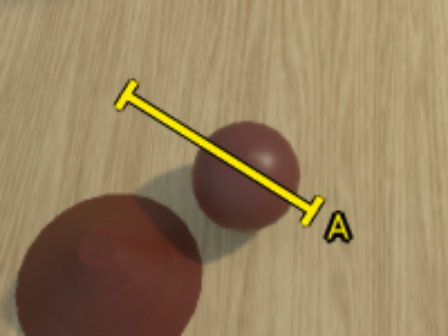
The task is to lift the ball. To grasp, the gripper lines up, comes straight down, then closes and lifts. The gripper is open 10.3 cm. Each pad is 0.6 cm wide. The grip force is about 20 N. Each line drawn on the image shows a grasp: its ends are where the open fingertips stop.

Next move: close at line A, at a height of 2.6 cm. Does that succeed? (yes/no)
yes
